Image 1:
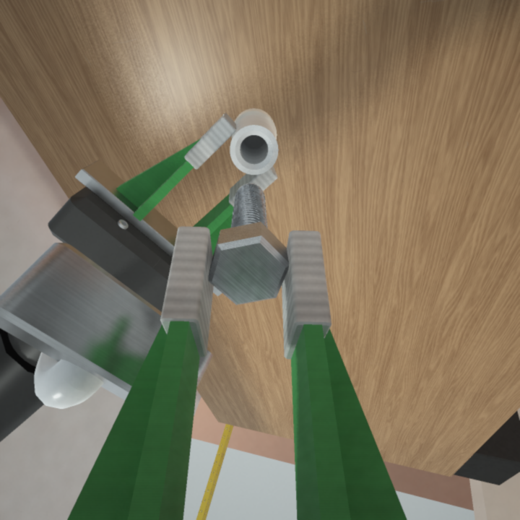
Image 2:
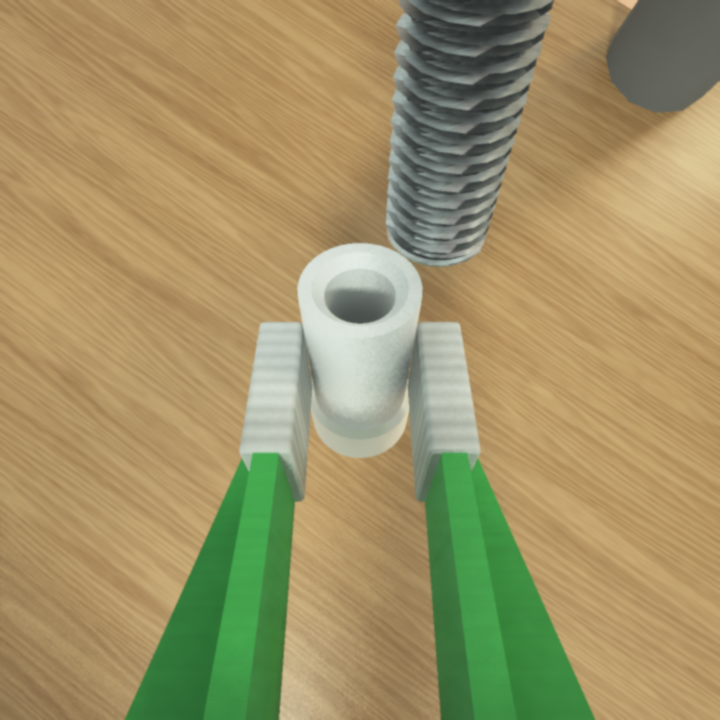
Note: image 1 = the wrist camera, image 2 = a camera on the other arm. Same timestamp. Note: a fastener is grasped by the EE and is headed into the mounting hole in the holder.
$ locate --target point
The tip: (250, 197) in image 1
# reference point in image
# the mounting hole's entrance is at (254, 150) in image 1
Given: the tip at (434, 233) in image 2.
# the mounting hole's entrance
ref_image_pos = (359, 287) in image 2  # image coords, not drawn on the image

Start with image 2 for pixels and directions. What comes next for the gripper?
Move the fastener 10 mm left and 9 mm away from the camera. Then push it straight in.
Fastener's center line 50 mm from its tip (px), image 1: (248, 259)
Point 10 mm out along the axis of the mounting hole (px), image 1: (254, 156)
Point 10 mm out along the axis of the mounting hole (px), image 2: (359, 242)
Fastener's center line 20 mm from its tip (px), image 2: (467, 44)
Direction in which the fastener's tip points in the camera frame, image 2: [0.00, 0.54, 0.84]
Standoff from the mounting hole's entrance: 21 mm
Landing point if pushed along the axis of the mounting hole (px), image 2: (416, 336)
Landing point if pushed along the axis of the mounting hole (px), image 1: (250, 181)
